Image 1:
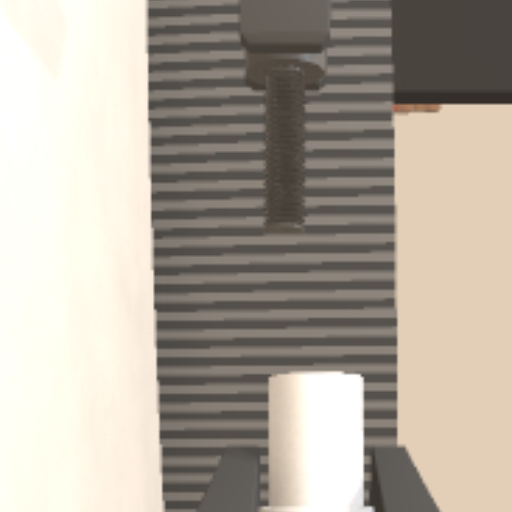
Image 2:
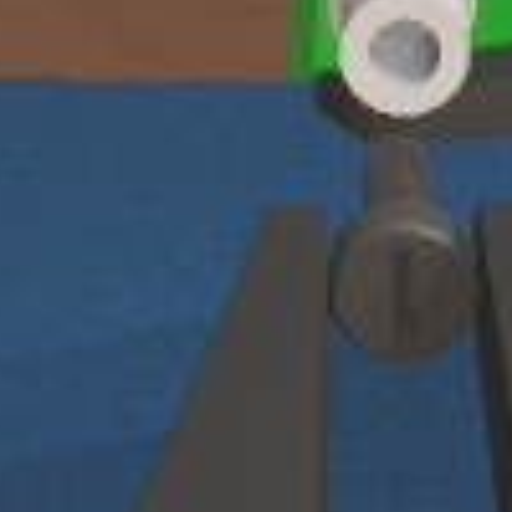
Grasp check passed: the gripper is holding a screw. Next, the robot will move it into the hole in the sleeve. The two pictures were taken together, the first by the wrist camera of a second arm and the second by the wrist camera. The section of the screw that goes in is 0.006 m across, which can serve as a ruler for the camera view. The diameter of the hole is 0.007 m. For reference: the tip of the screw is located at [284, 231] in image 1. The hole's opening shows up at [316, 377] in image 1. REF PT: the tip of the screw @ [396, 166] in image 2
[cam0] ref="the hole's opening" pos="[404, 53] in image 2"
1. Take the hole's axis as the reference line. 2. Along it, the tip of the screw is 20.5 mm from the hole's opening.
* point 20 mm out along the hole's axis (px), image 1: [315, 232]
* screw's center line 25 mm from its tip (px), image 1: [285, 62]
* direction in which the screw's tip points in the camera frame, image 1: [0.00, 1.00, -0.08]
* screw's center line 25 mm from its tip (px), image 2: [402, 276]
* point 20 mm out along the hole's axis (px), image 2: [410, 118]
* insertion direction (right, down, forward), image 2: [0.01, -0.29, 0.96]
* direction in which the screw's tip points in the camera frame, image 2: [0.01, -0.29, 0.96]
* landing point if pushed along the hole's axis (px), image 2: [392, 96]
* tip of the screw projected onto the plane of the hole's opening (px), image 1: [284, 378]

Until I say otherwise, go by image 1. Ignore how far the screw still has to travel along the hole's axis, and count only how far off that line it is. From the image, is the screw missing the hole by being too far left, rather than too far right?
Yes

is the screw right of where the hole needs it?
no

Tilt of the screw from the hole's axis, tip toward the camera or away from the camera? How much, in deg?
0°

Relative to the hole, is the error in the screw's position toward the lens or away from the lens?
Away from the lens

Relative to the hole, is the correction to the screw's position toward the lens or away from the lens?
Toward the lens

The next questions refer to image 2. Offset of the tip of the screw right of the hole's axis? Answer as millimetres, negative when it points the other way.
-1.5

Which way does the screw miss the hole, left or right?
left
